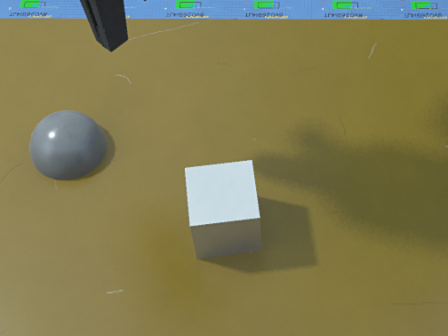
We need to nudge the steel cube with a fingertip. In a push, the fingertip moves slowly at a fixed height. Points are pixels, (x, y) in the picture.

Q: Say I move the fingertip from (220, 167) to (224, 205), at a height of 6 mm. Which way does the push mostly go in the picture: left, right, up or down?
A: down

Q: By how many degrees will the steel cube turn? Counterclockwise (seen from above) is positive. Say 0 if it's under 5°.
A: 0
